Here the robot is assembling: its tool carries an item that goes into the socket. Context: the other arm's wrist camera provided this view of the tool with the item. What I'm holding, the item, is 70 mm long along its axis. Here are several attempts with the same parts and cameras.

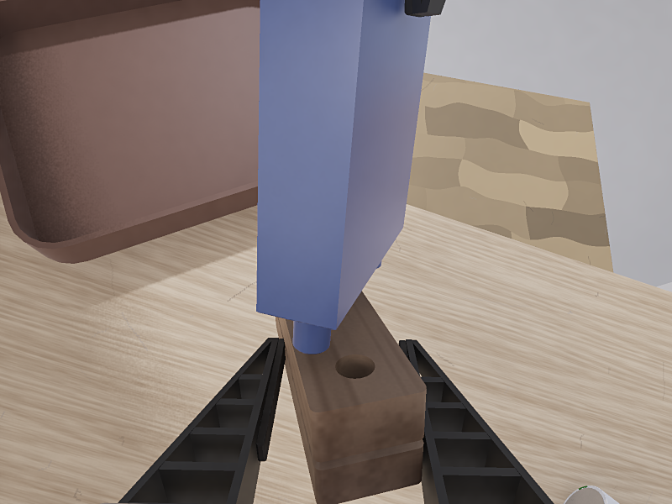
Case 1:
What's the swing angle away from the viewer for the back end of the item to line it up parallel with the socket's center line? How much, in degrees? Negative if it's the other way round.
-1

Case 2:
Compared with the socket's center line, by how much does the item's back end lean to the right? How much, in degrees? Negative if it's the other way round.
6

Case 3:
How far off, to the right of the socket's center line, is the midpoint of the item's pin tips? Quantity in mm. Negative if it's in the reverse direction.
4.3

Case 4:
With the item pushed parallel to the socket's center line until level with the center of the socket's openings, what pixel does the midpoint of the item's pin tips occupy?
[345, 304]

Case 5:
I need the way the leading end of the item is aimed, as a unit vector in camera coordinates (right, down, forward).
[-0.08, 0.94, 0.34]

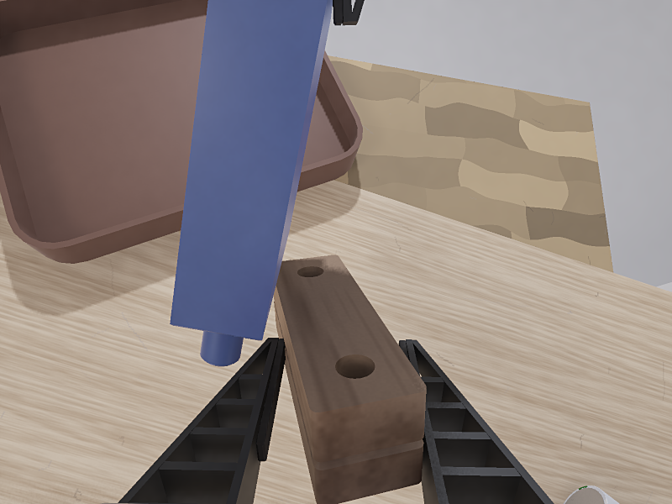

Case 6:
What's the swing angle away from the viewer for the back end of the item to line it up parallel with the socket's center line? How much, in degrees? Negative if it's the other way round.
-1

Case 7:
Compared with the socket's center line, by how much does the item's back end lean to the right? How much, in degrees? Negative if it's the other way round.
15

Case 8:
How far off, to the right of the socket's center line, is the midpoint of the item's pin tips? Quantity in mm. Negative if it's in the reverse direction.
-20.5

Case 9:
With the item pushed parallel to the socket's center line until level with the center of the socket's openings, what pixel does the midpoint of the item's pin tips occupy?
[242, 314]

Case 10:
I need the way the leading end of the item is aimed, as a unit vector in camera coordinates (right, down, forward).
[-0.22, 0.93, 0.30]

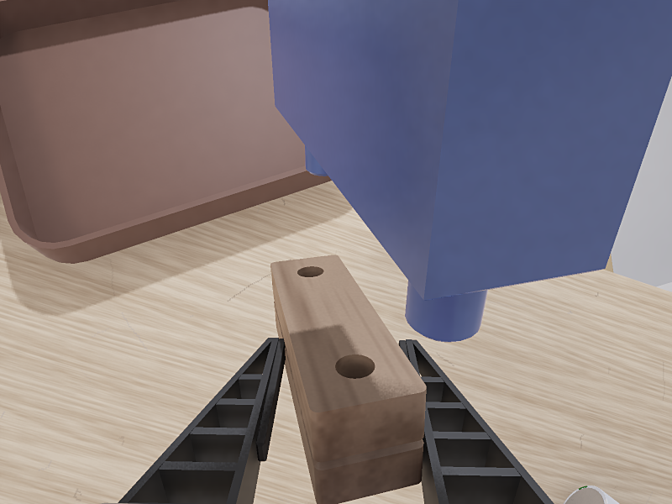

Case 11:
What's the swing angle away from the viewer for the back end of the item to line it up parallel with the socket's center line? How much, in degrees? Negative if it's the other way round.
8

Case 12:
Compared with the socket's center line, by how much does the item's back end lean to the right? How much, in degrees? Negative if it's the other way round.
2

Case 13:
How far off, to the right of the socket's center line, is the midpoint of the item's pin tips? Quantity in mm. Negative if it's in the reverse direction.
7.2

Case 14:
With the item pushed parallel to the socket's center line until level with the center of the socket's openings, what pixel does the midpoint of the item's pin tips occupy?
[367, 405]

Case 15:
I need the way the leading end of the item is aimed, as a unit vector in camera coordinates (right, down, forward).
[0.00, 0.87, 0.49]

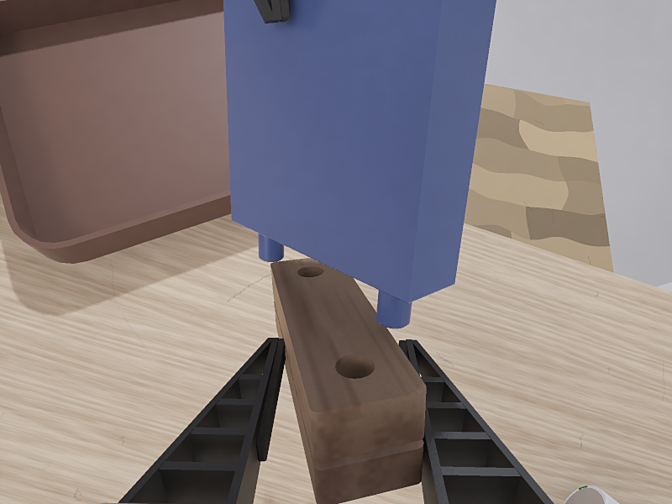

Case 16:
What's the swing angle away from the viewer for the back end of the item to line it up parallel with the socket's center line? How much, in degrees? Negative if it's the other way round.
-1

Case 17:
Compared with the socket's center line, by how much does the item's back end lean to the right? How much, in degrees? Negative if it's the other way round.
4

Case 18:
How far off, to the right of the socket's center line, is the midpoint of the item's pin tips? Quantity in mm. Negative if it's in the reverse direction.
-1.0

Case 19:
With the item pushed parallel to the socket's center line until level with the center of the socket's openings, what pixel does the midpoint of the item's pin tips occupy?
[323, 296]

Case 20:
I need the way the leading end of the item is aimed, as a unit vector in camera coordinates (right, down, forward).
[-0.05, 0.94, 0.34]
